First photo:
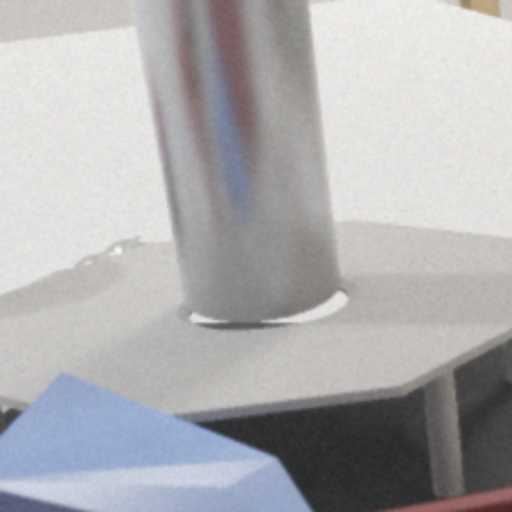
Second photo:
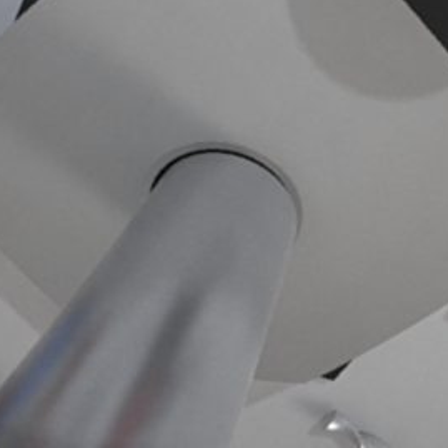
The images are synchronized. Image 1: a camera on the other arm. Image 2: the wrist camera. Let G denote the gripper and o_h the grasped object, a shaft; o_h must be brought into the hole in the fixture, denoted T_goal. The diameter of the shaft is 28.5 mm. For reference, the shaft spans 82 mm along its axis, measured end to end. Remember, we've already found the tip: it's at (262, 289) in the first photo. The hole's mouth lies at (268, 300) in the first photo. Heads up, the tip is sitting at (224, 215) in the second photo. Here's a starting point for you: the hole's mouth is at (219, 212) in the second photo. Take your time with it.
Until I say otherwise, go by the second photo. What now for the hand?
Swing the shaft's tail end 6.7° right, pivoting on its tip. Shift the shaft 1.1 mm left and 0.9 mm farther from the camera. Then push it straight in.
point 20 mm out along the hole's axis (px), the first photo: (251, 189)
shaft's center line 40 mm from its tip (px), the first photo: (229, 64)
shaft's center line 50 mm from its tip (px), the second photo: (131, 395)
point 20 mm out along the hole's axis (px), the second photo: (203, 272)
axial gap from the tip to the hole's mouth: 1.8 mm
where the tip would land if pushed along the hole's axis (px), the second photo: (225, 210)
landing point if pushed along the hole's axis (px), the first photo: (264, 298)
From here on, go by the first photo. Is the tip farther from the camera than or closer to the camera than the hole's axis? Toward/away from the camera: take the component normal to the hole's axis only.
farther
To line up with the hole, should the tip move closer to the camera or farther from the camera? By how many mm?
closer, 1.2 mm
